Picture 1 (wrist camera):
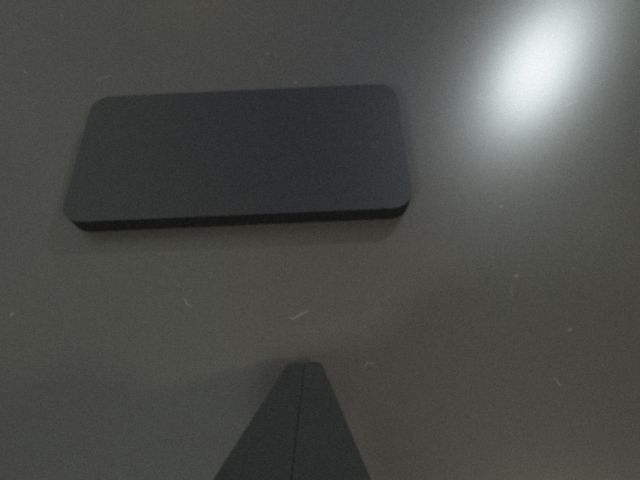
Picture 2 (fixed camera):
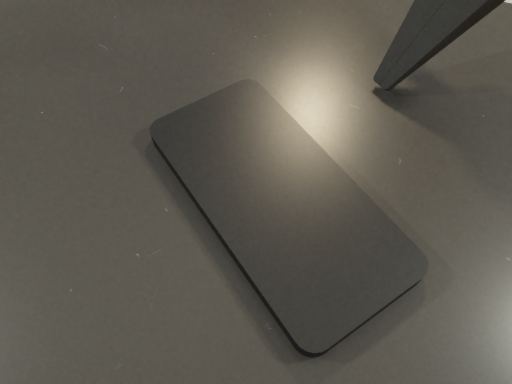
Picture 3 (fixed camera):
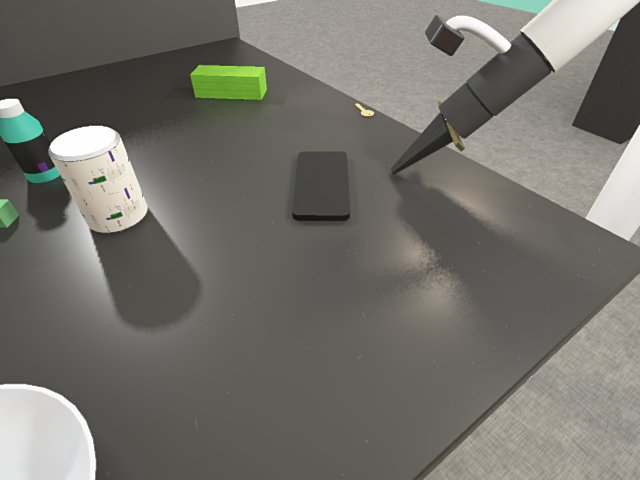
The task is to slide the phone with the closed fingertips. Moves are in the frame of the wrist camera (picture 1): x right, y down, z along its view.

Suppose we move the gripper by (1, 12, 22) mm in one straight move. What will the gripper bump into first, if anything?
The table
